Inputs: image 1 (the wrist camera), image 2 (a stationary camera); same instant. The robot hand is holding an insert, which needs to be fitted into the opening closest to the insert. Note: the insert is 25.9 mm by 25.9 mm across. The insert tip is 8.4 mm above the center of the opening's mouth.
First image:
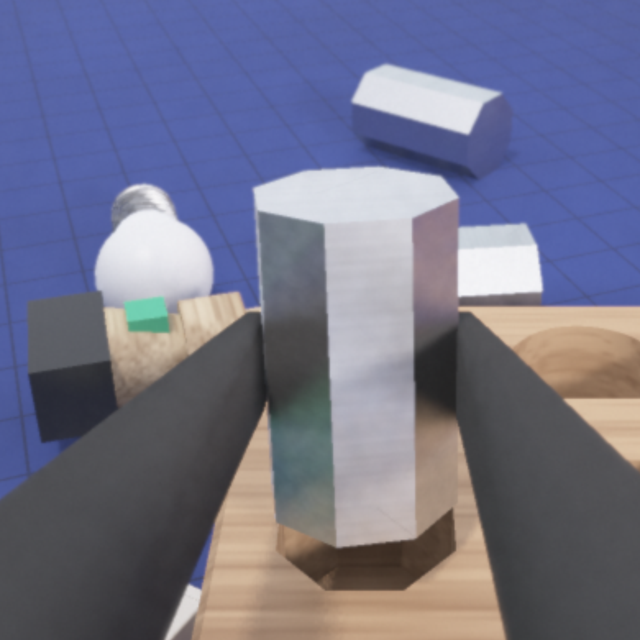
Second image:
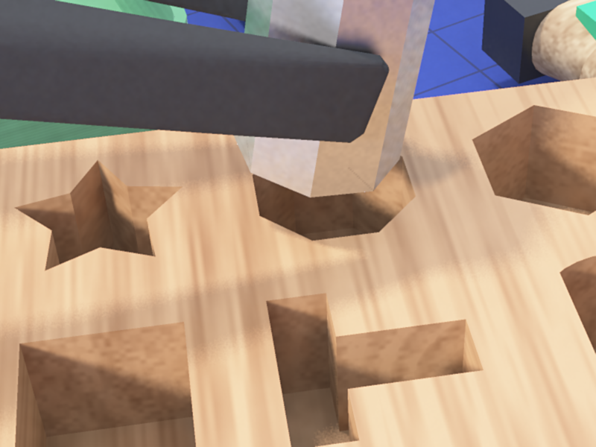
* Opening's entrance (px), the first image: (366, 523)
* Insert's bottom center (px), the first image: (362, 492)
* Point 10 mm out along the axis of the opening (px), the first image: (366, 472)
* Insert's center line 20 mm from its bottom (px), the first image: (359, 366)
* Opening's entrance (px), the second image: (332, 185)
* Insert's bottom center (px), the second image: (316, 146)
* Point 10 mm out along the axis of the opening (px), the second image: (331, 138)
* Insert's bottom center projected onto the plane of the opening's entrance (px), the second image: (318, 185)
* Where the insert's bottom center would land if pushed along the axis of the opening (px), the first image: (363, 535)
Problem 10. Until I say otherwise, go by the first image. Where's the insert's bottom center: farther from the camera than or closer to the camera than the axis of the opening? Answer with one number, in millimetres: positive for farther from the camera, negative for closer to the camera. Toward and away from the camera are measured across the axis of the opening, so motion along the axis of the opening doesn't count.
-2.5
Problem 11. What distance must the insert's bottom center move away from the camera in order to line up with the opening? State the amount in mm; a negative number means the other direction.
2.5
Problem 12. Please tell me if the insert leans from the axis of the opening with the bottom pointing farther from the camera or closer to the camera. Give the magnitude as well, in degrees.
10.2° closer
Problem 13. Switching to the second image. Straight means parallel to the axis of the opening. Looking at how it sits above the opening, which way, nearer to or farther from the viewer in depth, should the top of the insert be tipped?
Toward the viewer
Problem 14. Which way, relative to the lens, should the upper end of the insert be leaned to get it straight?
Toward the lens
